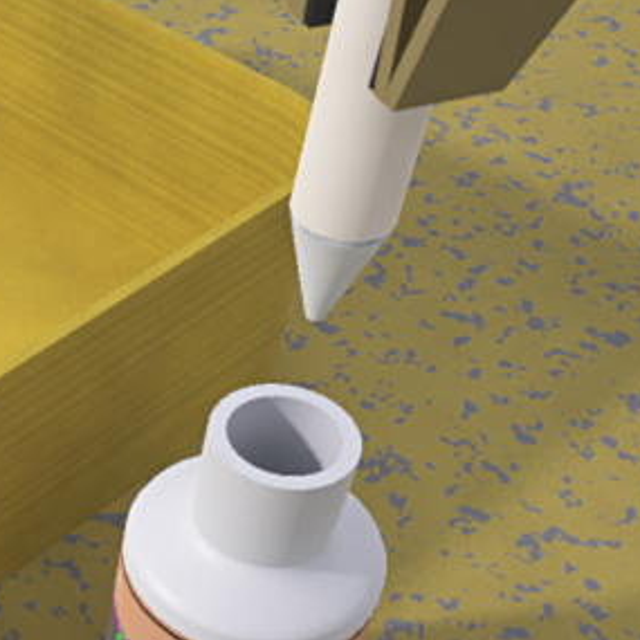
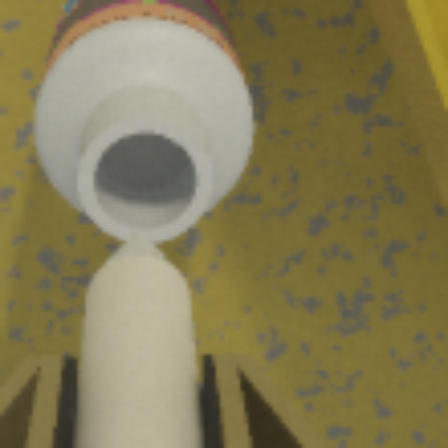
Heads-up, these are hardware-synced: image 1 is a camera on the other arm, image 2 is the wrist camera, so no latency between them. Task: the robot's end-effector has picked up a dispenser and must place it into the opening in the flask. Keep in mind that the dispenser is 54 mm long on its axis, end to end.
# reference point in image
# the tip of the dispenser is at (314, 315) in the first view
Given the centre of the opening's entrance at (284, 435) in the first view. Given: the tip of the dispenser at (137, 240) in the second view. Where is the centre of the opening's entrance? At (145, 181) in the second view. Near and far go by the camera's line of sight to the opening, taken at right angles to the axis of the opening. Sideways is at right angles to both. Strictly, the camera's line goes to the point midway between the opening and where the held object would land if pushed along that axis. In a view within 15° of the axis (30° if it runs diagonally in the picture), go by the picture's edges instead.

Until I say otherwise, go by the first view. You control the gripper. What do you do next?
Move the dispenser 0.0017 m to the far side. Then slide it straight in.
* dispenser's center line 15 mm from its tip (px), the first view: (341, 217)
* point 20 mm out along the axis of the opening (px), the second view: (146, 240)
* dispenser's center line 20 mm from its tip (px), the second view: (138, 319)
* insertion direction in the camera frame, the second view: [-0.02, -0.24, 0.97]
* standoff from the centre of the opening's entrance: 0.0225 m
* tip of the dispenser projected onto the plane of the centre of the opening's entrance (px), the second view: (137, 173)
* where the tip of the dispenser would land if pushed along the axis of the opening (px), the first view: (280, 442)
